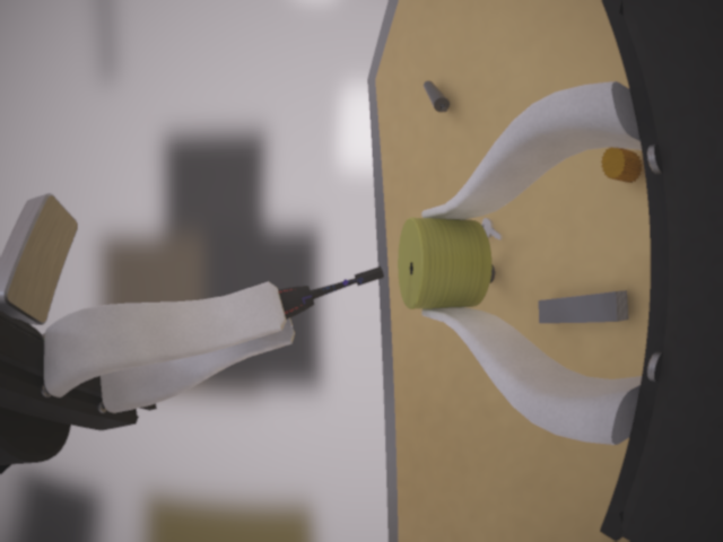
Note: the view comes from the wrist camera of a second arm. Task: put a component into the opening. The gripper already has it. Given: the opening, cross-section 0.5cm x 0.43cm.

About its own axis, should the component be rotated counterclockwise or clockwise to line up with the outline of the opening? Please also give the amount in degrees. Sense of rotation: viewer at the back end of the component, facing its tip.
Can't tell exactly from this view: probably between 34° clockwise and 7° counterclockwise. A closer look or another angle would help.
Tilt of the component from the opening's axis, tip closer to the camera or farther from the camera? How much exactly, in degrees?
farther, 1°
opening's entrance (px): [411, 268]
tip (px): [381, 271]
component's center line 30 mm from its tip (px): [300, 298]
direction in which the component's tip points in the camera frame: [0.94, -0.30, 0.15]
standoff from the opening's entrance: 11 mm
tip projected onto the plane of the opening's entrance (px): [411, 271]
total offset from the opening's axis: 1 mm
